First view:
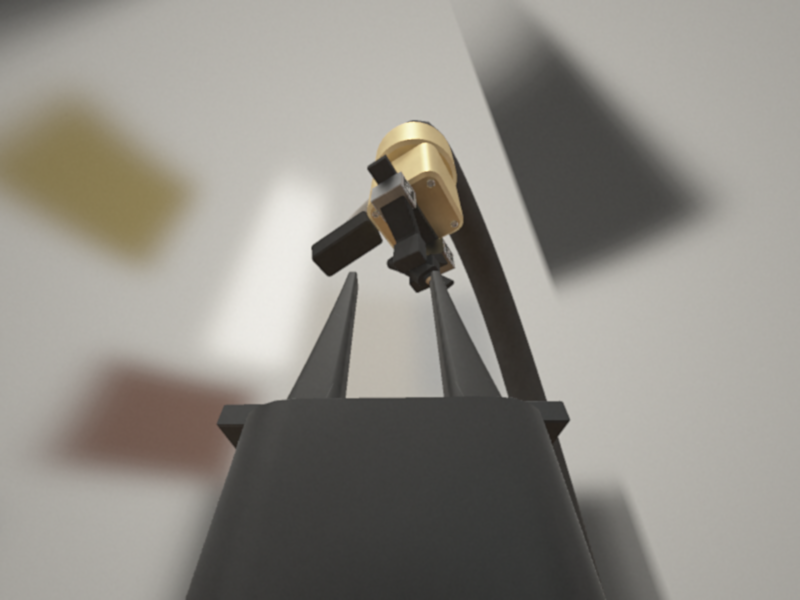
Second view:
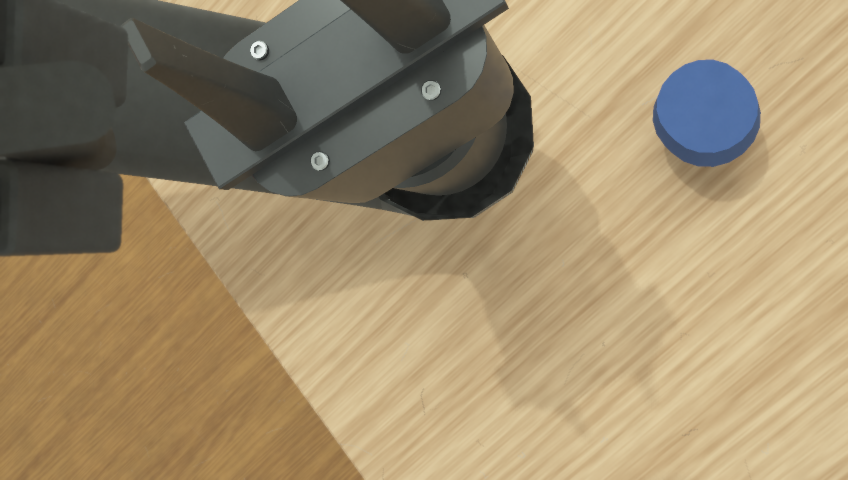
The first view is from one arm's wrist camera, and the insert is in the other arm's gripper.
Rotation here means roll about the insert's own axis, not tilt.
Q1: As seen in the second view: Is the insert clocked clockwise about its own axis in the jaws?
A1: No

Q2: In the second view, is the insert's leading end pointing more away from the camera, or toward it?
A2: Away

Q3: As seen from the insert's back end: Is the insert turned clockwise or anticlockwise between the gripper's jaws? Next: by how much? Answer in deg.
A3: 13 degrees anticlockwise

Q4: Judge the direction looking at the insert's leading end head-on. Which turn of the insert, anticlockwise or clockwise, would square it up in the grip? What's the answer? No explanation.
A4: Anticlockwise
